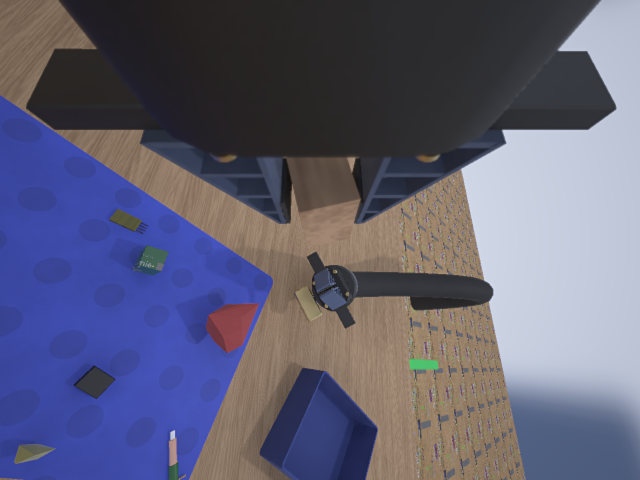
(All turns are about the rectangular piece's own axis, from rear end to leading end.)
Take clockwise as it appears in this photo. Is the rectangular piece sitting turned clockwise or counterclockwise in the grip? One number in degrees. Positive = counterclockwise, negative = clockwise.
12.8
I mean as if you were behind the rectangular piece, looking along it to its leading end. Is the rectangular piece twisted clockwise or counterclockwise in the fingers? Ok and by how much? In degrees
counterclockwise, 12.8°
